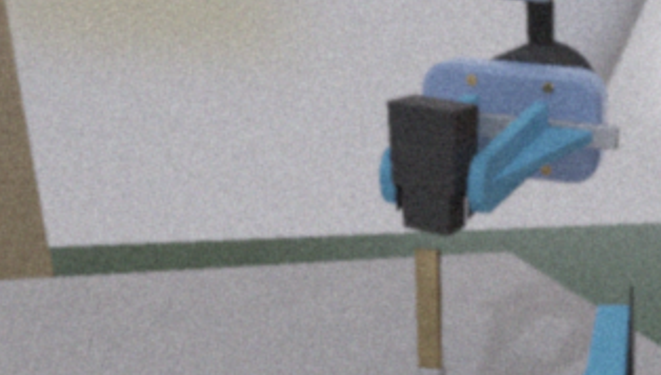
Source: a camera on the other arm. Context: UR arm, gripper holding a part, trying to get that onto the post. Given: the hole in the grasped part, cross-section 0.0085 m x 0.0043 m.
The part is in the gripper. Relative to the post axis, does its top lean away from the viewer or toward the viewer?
toward

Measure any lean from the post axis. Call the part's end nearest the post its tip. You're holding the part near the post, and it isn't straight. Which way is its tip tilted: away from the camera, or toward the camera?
away

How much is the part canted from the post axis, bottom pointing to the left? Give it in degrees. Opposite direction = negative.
0

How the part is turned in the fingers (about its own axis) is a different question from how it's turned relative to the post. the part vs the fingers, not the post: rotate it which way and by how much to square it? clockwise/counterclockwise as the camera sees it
counterclockwise, 9°

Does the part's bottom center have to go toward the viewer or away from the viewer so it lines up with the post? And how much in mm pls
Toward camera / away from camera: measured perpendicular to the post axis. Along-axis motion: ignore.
Unclear from this view: somewhere between 3.0 mm toward and 11.0 mm away. A closer look or another angle would help.

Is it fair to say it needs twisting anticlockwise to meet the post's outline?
Yes

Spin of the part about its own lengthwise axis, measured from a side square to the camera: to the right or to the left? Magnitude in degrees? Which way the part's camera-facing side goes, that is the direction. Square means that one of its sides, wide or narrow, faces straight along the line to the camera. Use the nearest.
left, 28°

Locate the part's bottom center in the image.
(435, 226)

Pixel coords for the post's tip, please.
(427, 249)

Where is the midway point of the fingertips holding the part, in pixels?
(431, 187)

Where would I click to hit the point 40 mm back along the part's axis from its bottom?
(433, 107)

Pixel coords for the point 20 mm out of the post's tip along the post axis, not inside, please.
(426, 190)

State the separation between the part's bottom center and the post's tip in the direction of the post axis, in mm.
7.8 mm

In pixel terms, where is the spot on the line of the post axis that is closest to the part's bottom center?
(427, 226)

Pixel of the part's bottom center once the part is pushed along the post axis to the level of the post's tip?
(435, 249)
